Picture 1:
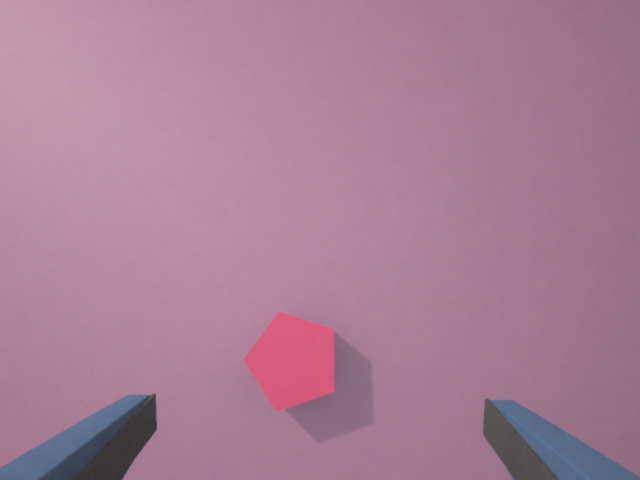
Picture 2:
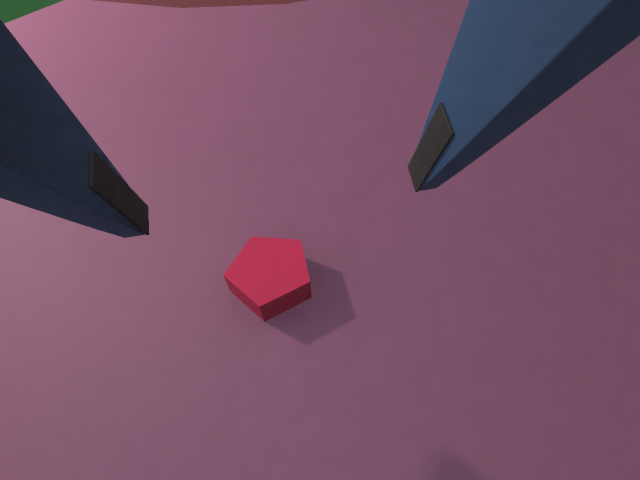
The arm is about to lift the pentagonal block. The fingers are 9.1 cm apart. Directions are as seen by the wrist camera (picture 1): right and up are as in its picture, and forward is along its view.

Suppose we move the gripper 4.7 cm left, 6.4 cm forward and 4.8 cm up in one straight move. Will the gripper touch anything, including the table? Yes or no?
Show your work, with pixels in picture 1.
Path of the gripper's tip: [319, 413] to [217, 241]
Height above the table: 6.7 cm to 1.7 cm
Nothing is in the way.
Answer: No

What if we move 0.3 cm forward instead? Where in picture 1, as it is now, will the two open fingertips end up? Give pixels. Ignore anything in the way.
[162, 405] and [478, 410]
